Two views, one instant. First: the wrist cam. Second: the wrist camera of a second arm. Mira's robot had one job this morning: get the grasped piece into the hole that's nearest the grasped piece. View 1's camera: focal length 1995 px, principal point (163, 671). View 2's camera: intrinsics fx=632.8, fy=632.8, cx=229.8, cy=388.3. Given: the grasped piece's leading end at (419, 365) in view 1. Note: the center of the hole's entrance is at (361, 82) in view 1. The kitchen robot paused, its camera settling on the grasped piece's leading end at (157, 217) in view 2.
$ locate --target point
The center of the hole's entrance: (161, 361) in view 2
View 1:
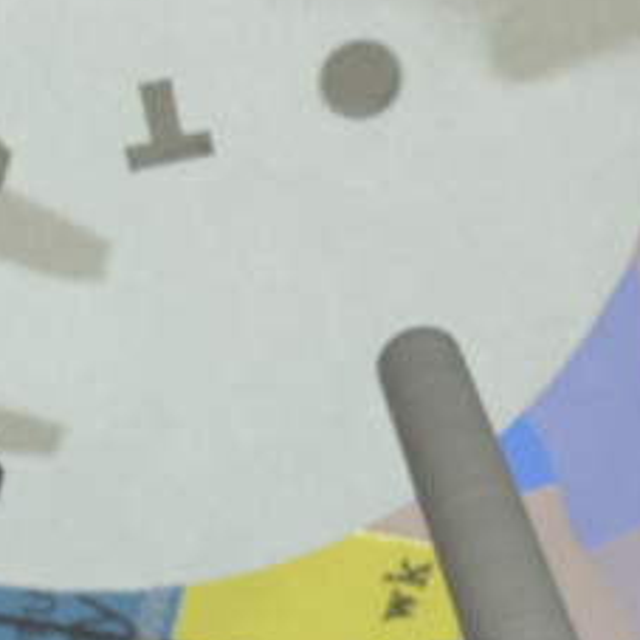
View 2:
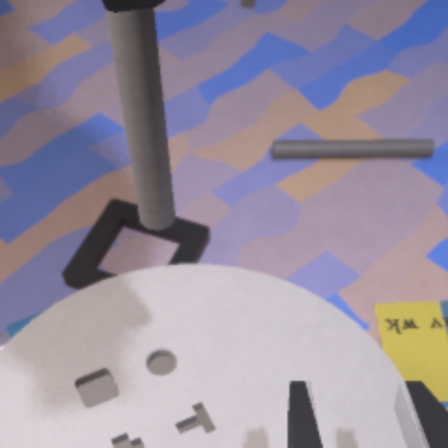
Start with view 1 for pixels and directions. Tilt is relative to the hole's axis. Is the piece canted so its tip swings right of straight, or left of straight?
Left

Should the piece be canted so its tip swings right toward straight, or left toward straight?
Right

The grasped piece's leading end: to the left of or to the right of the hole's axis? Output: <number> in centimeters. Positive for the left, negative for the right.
0.1

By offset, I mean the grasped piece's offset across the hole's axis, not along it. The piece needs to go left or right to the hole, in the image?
Right

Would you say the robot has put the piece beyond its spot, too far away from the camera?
Yes
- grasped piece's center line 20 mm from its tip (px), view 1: (464, 487)
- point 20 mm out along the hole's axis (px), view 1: (379, 155)
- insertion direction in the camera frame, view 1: [-0.01, -0.59, 0.80]
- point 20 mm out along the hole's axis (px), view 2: (155, 321)
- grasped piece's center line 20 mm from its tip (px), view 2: (146, 134)
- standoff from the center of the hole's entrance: 5.6 cm
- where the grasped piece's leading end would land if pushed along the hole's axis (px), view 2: (175, 358)
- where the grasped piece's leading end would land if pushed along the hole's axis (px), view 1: (358, 119)
